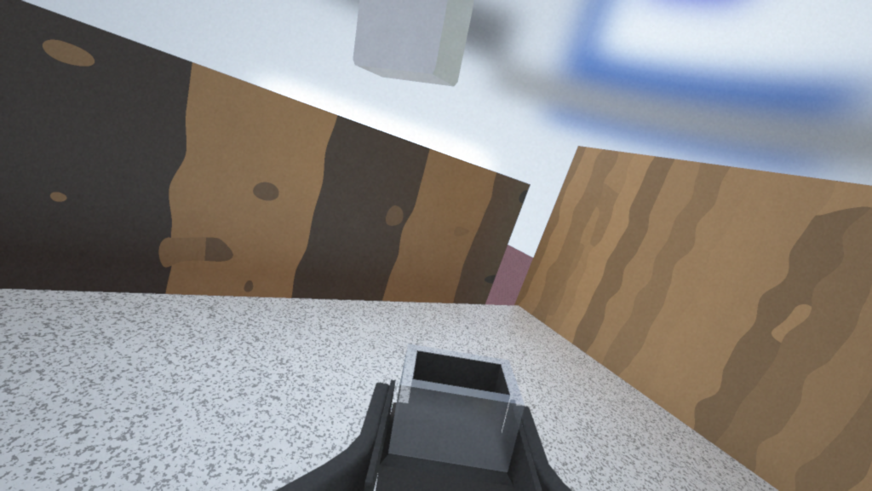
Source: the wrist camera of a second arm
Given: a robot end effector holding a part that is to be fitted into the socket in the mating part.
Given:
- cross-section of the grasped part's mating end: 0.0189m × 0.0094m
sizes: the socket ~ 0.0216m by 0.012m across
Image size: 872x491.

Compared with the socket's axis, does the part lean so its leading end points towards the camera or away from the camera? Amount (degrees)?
away, 5°
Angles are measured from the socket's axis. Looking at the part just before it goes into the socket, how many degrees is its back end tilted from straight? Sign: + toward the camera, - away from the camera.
+5°
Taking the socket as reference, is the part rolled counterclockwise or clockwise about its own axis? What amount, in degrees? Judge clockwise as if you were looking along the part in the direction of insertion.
clockwise, 27°
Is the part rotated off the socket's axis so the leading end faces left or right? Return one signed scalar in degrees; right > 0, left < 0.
-2
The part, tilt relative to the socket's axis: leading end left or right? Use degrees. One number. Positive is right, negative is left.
-2
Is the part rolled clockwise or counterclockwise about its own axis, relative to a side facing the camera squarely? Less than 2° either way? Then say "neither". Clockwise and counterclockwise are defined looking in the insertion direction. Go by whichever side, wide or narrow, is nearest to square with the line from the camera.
clockwise
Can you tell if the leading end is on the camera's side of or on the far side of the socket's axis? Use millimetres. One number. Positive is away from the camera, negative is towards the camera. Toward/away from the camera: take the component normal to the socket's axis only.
0.8
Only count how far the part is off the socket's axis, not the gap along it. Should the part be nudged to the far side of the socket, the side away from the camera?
No
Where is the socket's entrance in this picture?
(460, 371)
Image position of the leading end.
(404, 75)
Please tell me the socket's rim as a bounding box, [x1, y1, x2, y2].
[412, 350, 510, 395]
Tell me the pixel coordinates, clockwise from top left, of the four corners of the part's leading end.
(354, 65), (432, 74), (454, 86), (382, 77)
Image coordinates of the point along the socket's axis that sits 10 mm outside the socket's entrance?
(468, 332)
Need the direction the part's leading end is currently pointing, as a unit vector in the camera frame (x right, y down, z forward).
[-0.20, 0.93, 0.29]
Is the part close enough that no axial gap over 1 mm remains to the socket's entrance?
no
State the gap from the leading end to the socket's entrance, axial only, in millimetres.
61.4 mm
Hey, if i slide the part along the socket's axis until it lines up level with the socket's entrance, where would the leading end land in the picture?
(367, 353)
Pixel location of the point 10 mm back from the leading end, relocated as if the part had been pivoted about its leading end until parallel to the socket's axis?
(412, 19)
